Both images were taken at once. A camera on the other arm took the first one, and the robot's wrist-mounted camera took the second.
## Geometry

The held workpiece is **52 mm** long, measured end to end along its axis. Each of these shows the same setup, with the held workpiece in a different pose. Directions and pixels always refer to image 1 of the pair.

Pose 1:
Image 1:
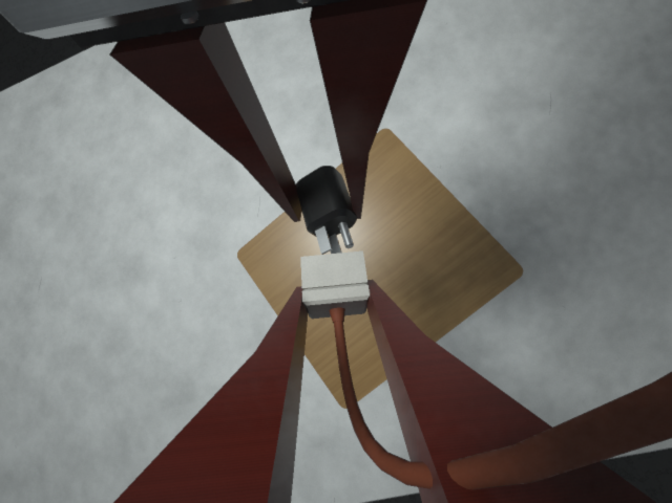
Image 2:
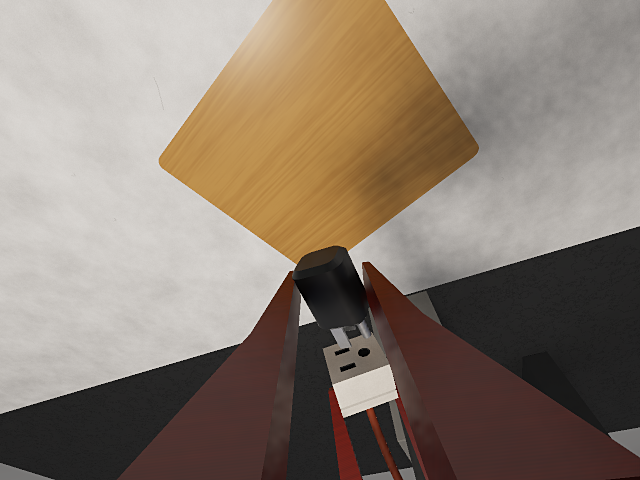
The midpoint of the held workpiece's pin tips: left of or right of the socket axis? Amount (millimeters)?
Right, 5 mm
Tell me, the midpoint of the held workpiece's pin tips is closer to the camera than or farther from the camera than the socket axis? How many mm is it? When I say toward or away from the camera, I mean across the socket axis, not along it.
Farther, 2 mm
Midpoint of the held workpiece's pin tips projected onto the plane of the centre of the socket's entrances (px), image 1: [342, 266]
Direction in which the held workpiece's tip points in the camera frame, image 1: [0.26, 0.86, -0.43]

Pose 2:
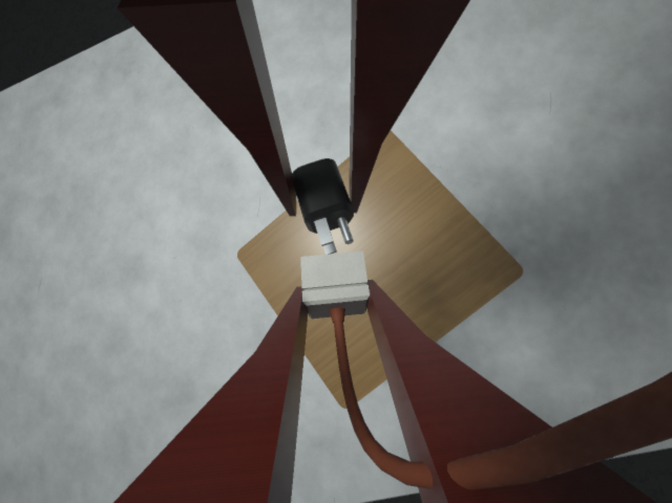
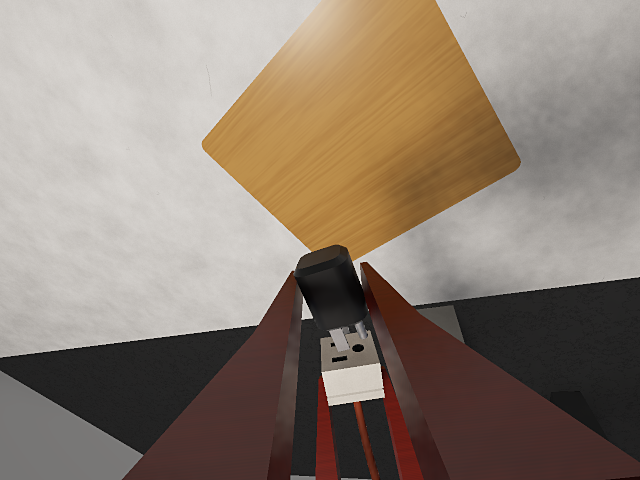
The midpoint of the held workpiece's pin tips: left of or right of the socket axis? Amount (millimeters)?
Right, 4 mm
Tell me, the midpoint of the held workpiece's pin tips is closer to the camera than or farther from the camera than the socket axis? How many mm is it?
Closer, 4 mm
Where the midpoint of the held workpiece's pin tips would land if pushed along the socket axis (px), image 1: [340, 261]
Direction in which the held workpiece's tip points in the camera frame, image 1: [0.28, 0.86, -0.42]

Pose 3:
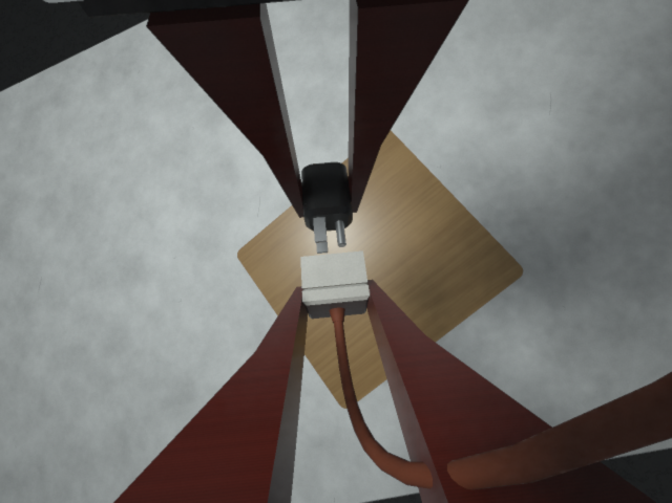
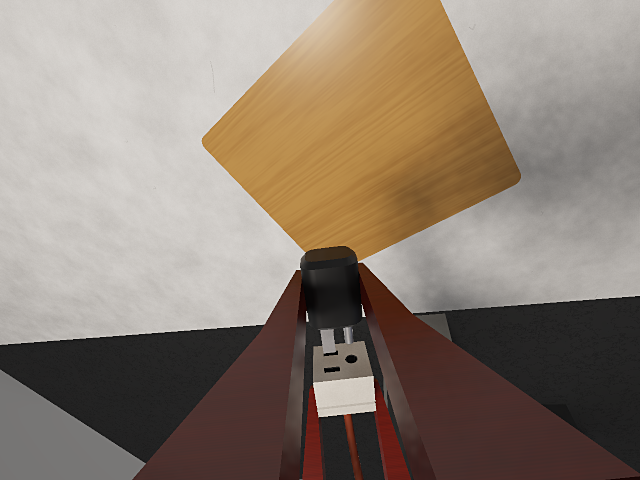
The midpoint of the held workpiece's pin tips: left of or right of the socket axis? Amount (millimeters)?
0 mm
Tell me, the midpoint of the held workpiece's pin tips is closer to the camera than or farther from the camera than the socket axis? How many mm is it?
0 mm
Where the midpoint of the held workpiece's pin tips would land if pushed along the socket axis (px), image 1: [333, 265]
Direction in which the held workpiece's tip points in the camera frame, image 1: [0.09, 0.89, -0.44]

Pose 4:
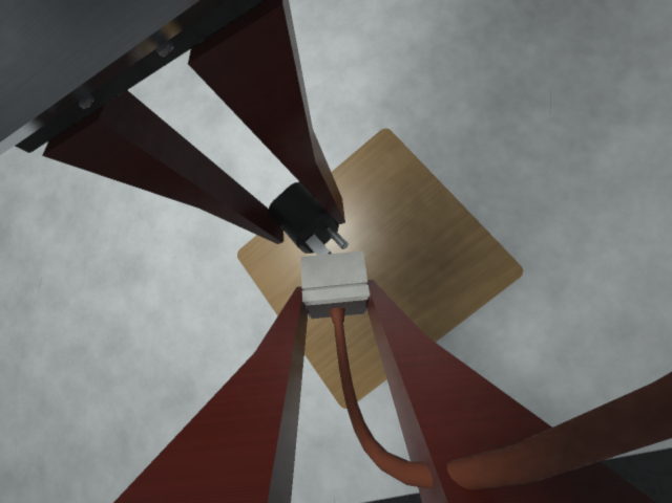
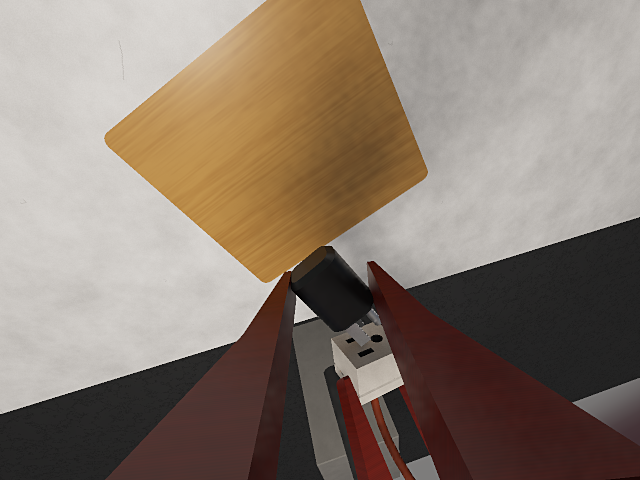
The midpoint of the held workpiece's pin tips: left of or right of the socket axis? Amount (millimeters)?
Right, 3 mm
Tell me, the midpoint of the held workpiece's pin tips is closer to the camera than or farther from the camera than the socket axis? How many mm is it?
Farther, 1 mm
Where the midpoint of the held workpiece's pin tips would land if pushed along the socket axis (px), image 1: [338, 265]
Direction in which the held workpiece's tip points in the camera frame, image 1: [0.59, 0.64, -0.49]

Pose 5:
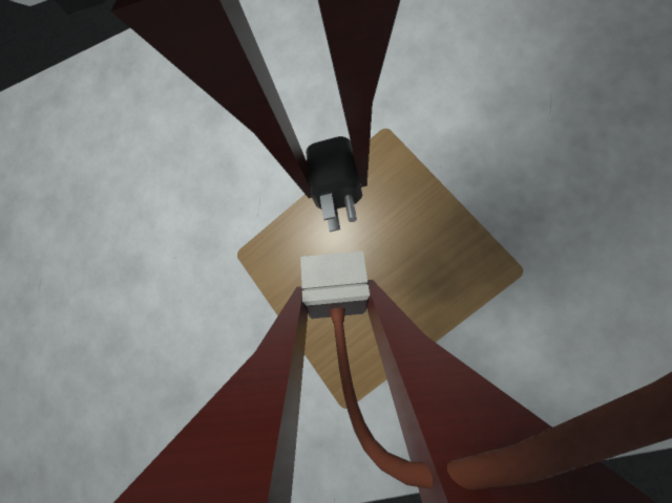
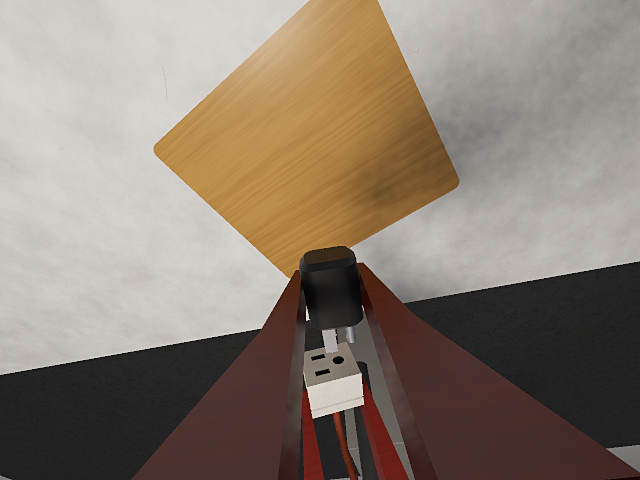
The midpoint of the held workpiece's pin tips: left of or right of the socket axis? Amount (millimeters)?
Right, 7 mm
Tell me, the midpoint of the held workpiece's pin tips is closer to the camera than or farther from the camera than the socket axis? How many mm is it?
Closer, 9 mm
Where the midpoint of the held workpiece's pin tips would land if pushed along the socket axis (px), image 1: [345, 256]
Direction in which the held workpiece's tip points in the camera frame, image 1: [0.13, 0.89, -0.45]

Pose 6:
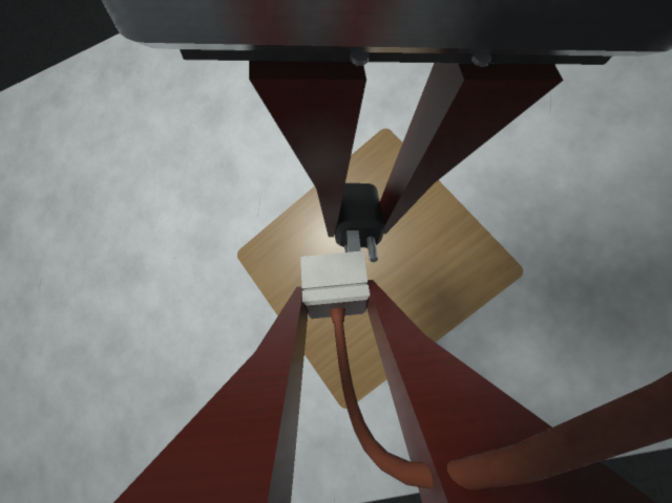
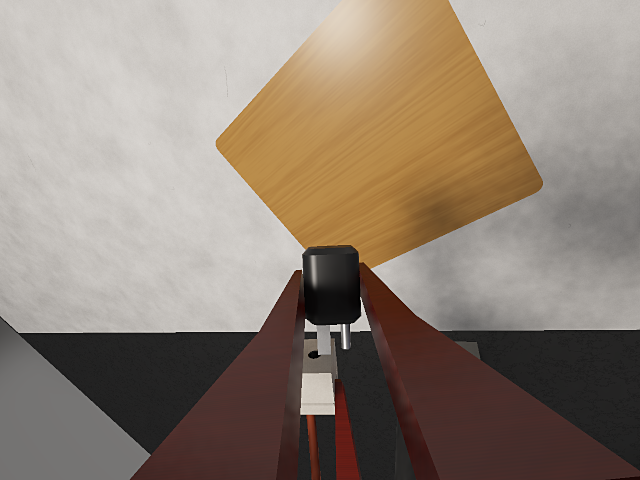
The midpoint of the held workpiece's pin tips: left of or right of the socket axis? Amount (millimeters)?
Right, 16 mm
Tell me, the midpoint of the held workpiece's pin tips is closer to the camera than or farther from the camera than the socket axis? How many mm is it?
Farther, 2 mm
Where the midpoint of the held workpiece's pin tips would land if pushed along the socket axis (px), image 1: [363, 263]
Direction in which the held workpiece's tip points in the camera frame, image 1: [0.05, 0.79, -0.60]
